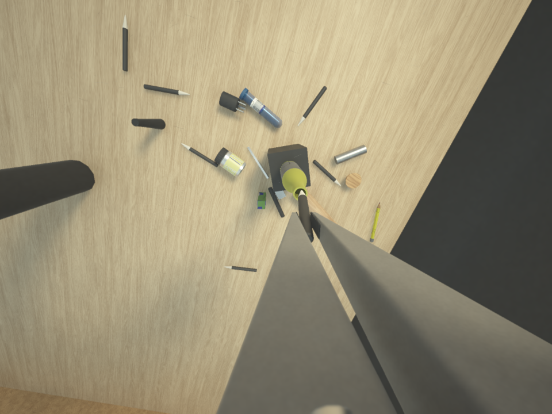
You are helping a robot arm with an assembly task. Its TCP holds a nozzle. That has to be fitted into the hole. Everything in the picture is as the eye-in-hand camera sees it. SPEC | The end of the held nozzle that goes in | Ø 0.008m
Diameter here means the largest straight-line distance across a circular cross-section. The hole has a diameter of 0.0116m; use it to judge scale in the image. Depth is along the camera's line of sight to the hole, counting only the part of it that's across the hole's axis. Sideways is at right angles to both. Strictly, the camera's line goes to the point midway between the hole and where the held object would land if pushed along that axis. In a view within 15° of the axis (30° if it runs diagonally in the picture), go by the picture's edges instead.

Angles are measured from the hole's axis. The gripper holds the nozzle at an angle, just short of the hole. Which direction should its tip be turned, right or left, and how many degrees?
Left, 7 degrees
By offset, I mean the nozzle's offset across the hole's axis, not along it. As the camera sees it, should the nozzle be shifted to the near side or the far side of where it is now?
the far side
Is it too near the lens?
Yes
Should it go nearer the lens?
No
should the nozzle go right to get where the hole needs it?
no
